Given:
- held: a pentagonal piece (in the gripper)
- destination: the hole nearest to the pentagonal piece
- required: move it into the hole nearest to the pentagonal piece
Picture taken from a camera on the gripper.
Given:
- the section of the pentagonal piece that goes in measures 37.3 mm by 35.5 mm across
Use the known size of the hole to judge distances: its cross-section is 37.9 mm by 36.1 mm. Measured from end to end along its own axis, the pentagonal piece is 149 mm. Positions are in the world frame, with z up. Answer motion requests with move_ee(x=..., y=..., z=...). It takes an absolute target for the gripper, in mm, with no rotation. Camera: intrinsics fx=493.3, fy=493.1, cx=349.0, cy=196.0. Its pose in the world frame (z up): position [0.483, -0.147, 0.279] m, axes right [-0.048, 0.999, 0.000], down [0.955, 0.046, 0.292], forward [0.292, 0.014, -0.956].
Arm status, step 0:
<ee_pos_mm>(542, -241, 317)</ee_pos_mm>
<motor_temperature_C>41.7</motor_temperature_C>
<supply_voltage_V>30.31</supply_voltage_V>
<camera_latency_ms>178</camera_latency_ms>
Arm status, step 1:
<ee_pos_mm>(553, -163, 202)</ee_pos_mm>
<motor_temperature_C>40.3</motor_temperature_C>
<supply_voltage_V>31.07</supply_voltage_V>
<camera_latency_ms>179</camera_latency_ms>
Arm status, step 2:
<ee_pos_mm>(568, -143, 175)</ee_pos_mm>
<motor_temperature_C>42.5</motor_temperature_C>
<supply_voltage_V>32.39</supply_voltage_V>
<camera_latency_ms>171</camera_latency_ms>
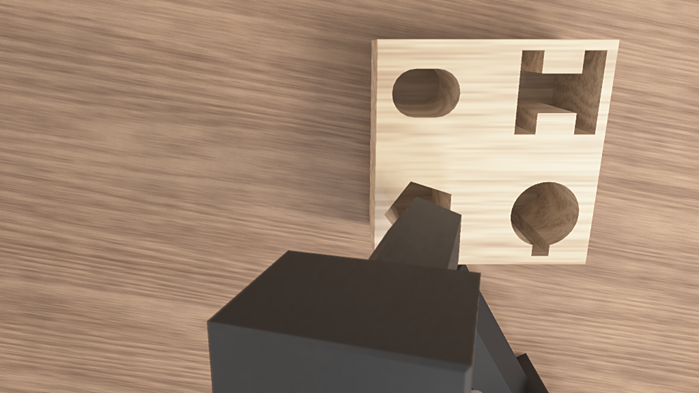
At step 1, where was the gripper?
(553, -163, 202)
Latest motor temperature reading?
42.5 C
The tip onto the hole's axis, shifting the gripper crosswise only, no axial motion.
move_ee(x=568, y=-142, z=175)
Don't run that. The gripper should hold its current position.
move_ee(x=568, y=-143, z=175)
